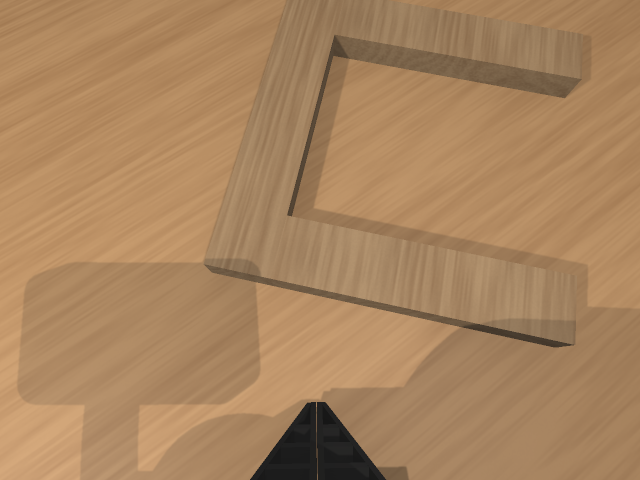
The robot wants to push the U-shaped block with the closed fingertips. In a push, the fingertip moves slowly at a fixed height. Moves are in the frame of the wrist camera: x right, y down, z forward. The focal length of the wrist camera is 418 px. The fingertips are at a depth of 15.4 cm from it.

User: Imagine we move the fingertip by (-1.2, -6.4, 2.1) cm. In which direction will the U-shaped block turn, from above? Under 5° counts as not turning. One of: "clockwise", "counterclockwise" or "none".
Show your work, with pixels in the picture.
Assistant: The push goes from (316, 410) to (289, 237).
In the picture, it goes mostly up.
The center of mass is at (377, 139).
The push's line passes left of the center of mass.
Pushing up, left of the center of mass, turns it clockwise.
Answer: clockwise

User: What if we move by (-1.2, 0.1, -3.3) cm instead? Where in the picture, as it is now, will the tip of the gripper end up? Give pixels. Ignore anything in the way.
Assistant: (274, 461)
